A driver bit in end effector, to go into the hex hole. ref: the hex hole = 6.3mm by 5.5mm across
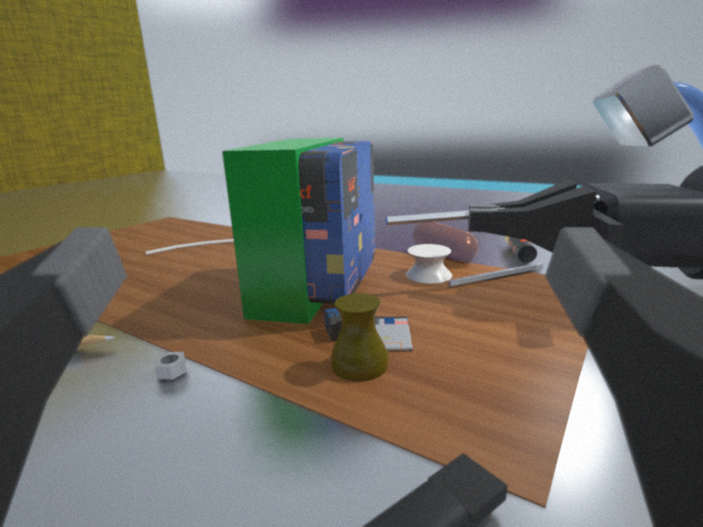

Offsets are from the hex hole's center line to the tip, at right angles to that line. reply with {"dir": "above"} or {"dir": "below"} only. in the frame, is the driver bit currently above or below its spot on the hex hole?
{"dir": "below"}

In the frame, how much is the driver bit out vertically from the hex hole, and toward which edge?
1.4 mm, toward the bottom edge

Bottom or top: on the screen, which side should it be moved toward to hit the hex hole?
top

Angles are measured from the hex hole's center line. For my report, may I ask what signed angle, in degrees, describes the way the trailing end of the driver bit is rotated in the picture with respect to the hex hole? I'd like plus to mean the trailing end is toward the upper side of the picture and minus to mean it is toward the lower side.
+5°

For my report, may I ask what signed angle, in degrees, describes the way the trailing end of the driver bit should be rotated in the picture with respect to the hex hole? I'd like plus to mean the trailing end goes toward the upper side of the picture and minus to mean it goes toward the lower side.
-5°

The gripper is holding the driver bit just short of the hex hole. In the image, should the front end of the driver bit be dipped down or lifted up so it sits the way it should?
up

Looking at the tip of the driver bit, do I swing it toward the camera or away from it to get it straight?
Away

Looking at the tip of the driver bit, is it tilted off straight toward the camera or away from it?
Toward
